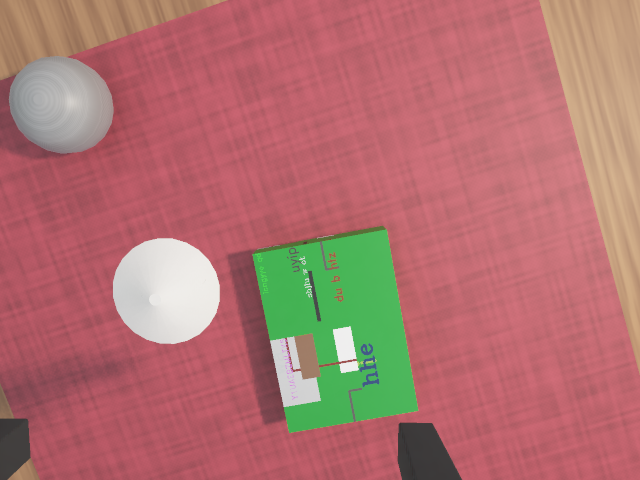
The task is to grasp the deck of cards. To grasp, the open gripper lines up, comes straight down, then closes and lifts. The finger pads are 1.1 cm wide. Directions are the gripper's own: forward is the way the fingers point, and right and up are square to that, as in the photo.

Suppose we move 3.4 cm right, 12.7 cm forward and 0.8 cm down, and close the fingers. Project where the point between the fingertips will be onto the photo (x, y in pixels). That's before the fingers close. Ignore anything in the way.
(337, 328)

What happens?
It's held firmly, and lifts cleanly.

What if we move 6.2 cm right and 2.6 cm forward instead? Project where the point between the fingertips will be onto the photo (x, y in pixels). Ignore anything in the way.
(438, 400)

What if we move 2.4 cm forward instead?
(230, 400)

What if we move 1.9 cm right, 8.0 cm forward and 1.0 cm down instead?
(302, 367)

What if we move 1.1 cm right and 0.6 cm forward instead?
(258, 429)

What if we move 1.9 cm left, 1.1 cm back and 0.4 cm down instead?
(124, 479)
